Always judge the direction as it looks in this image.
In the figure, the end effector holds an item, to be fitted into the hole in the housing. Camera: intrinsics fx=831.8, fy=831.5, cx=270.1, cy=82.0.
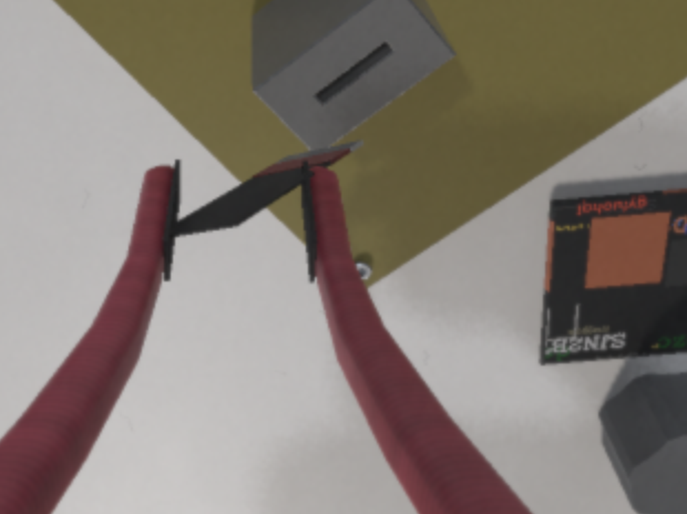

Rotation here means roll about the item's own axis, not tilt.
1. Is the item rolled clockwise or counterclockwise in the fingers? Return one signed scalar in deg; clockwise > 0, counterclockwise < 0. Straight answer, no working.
-22
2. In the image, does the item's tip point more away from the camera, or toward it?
Away
